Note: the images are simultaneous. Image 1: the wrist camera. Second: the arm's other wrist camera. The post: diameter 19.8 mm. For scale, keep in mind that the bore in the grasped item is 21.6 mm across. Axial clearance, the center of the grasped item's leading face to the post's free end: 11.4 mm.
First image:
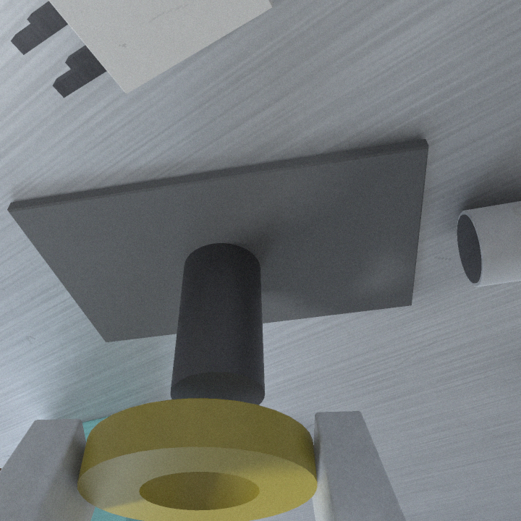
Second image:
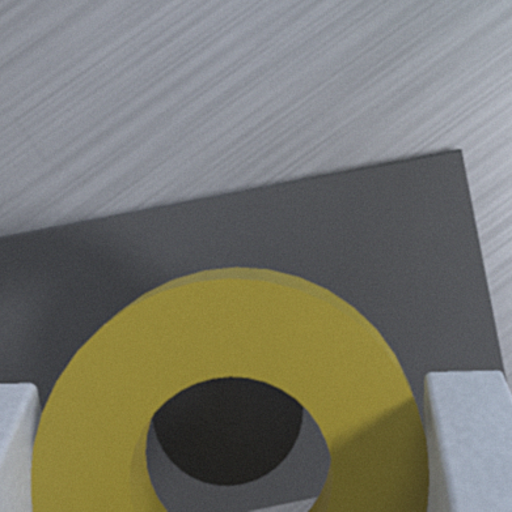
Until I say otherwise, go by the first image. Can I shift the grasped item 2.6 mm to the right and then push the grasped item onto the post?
Yes. It's already straight, so go ahead.
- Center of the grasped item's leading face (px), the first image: [202, 448]
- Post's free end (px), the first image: [218, 395]
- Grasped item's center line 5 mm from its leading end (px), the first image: [201, 475]
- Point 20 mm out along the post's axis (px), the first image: [214, 497]
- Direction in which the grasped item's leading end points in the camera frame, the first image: [-0.03, -0.74, 0.68]
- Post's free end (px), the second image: [227, 410]
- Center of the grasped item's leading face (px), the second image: [238, 449]
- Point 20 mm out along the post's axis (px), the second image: [206, 473]
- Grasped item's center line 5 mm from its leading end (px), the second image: [234, 467]
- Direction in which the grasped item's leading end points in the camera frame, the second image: [-0.03, 0.03, 1.00]
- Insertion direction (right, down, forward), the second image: [-0.03, 0.03, 1.00]
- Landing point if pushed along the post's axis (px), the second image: [247, 416]
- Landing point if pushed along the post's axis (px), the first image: [205, 393]
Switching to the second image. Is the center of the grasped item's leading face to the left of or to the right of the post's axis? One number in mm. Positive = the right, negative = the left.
2.7
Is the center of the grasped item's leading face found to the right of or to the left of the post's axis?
Right
